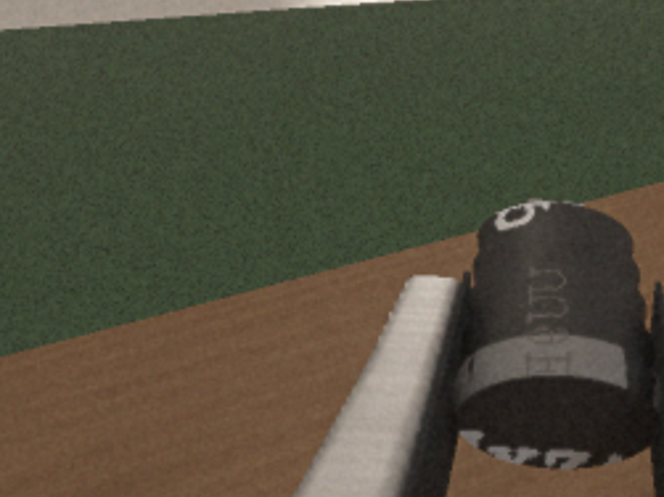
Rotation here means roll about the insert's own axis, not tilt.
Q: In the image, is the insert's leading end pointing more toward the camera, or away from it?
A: away

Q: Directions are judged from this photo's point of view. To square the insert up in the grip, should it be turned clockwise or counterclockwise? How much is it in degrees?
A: counterclockwise, 4.5 degrees
